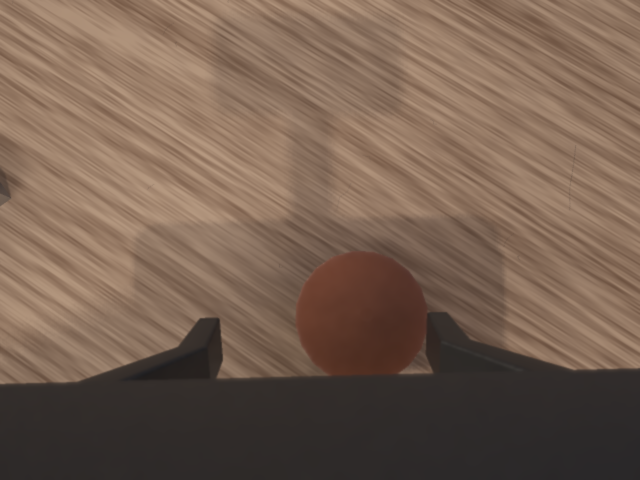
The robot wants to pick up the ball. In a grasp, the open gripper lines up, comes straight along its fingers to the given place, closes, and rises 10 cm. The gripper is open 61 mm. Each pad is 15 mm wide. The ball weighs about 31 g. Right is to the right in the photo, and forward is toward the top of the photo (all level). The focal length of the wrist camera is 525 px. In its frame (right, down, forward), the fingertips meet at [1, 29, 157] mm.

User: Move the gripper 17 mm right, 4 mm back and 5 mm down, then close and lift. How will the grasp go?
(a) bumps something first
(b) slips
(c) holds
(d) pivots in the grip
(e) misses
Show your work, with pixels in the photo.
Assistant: Open fingertips: [280, 352] and [479, 348]
Their height above the table: 47 mm
Way in: clear.
Between the pads: nothing. They close 3 mm short of it.
Answer: e
